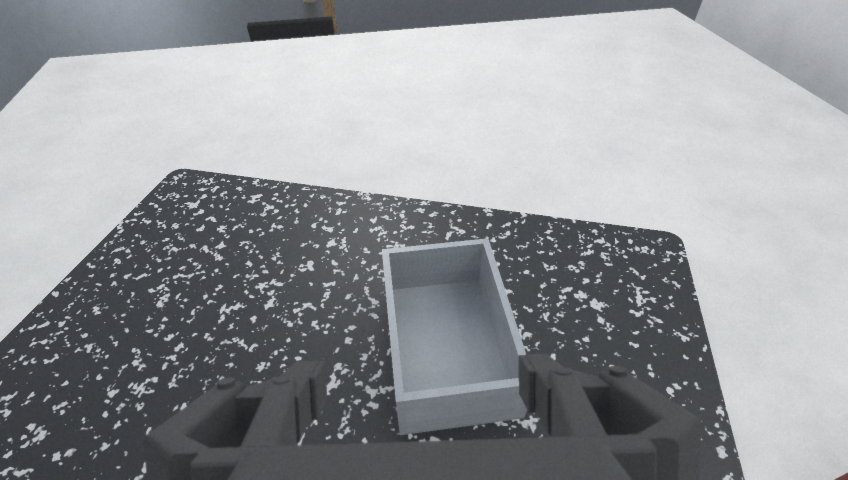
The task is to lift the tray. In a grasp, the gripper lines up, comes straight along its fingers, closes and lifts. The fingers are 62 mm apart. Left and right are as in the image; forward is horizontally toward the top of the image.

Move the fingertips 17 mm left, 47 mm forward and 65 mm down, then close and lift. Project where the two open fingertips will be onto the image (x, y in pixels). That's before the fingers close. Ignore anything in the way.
[327, 356] and [451, 352]

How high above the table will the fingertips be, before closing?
39 mm

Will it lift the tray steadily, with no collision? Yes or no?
Yes

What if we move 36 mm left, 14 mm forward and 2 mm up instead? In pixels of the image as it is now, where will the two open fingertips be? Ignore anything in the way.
[227, 338] and [409, 332]

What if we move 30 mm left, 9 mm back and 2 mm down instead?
[226, 411] and [425, 405]
